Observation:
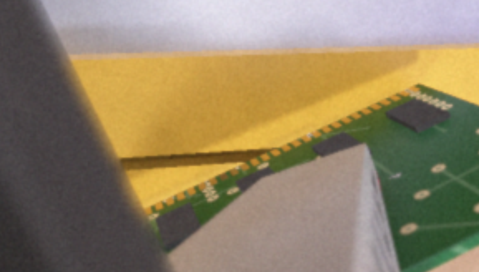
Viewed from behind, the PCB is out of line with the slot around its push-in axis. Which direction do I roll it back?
Clockwise
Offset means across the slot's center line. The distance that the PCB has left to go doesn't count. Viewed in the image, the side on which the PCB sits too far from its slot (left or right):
Left
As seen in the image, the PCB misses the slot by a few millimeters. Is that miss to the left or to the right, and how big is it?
To the left, 1.3 mm
